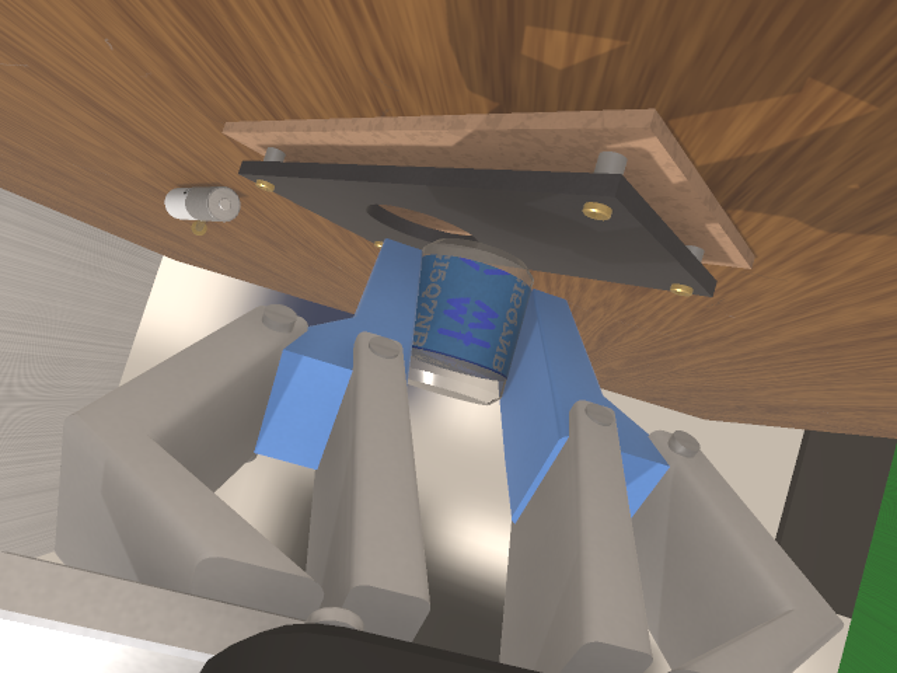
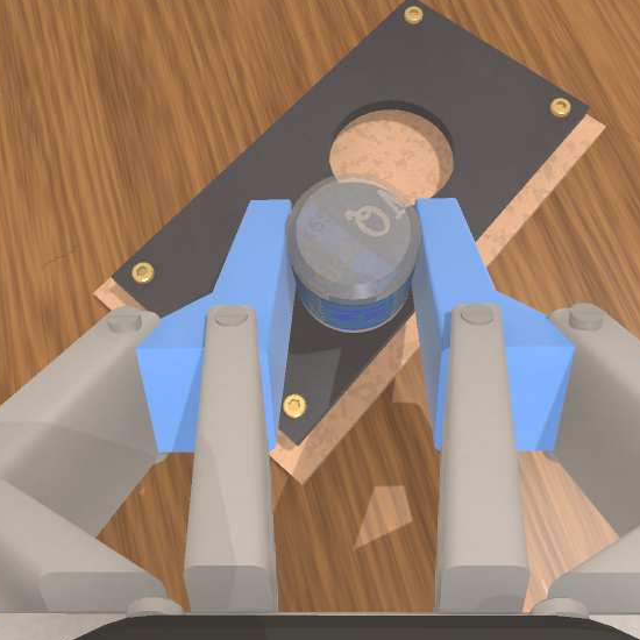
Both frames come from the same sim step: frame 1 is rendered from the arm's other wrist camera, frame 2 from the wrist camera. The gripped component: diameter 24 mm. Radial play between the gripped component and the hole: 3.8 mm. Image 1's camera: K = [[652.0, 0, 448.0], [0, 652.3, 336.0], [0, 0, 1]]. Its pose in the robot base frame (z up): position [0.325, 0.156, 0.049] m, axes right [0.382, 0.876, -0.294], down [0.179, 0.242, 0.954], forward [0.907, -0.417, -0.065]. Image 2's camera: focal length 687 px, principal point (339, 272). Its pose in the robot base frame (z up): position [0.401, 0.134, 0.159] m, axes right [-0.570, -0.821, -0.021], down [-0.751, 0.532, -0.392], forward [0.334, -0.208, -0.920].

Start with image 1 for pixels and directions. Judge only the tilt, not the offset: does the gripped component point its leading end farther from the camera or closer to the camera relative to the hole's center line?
farther
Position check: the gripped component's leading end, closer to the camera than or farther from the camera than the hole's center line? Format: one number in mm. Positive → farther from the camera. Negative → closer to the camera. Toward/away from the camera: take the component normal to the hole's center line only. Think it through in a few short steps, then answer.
Image 1: leading end at (480, 257), hole at (422, 227)
Image 2: leading end at (353, 280), hole at (392, 152)
Let g be the gap along the axis, d the offset away from image 1's camera, and s the offset to the right in image 1
s ≈ 14.9 mm
In image 1 it looks 2.1 mm out along the axis: 0.98 g + 0.21 d - 0.01 s = 2.1
In image 2 it looks -27.6 mm out along the axis: 0.55 g + 0.81 d - 0.2 s = -27.6
Solving: g = 10.3 mm, d = -37.4 mm
Final answer: -37.4
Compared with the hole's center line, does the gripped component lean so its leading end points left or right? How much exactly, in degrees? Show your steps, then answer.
Leading end at (480, 257)
20 mm back along its center line: (453, 348)
If it were straight, that would be at (452, 349)
The difference has a component of 1.1 px right
At about 4.87 px/mm, that's 1.1 / 4.87 = 0.2 mm
Its tail end leans asin(0.2 / 20) = 1° that way, so its leading end points left
Final answer: 1° left
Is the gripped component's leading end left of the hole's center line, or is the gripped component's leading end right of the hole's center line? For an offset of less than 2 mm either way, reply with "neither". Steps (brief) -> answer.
Leading end at (480, 257), hole at (422, 227)
Gap along the axis ≈ 10.2 mm
Pushed straight in, it lands at (494, 211)
Its miss has a component of 62.8 px right
Scale that way ≈ 4.22 px/mm
Offset = 62.8 / 4.22 = 14.9 mm
Final answer: right
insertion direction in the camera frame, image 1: [0.29, -0.95, 0.06]
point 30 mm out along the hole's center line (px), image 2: (398, 73)
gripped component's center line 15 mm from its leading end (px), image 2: (353, 256)
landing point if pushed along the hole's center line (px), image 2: (353, 297)
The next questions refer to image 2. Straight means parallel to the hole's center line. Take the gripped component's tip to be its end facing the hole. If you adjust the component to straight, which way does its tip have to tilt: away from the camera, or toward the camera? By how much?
Toward the camera, 5 degrees
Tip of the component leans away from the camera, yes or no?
Yes
